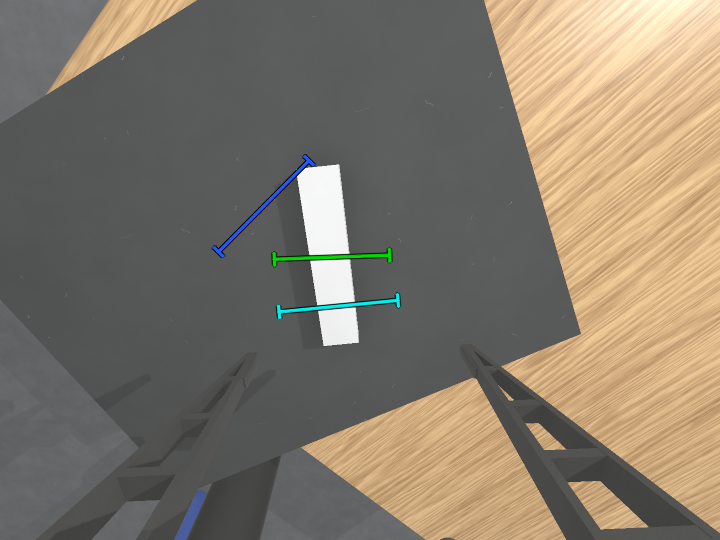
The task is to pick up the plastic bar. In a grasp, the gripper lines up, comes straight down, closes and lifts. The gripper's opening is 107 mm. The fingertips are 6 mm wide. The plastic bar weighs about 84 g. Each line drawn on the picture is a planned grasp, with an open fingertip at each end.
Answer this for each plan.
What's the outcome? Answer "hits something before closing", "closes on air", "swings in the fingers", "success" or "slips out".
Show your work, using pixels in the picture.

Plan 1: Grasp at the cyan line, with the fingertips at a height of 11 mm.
Open fingertips: (279, 311) and (397, 300)
Way in: clear.
The fingers overlap it by 8 mm from their tips.
Width at the pads: 31 mm
Once gripped, the pads press on it head-on.
Weight: about 84 g
Center of mass: (331, 260), 42 mm horizontally from the middle of where it's gripped
The pads can hold that.
Answer: success
